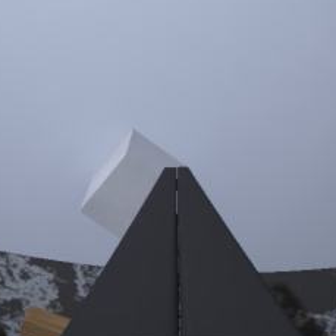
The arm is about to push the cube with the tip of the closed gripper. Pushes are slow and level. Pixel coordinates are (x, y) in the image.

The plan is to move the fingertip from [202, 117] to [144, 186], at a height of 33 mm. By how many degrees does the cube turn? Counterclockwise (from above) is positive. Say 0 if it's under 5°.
0
